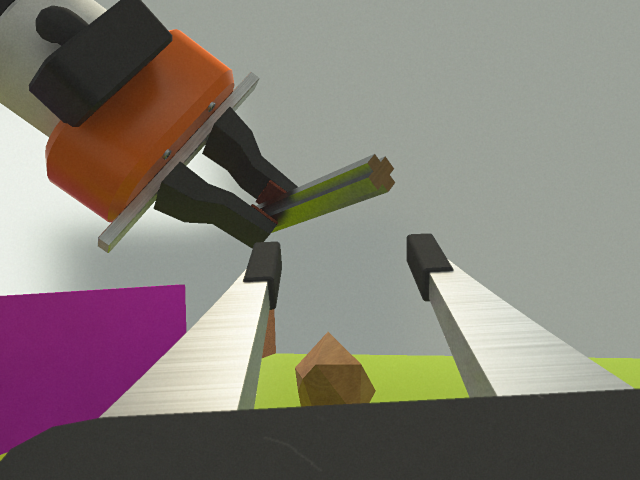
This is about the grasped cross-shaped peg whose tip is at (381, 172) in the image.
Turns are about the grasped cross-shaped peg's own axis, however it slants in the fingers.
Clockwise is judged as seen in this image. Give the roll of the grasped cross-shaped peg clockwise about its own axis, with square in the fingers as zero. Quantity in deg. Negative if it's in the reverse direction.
6
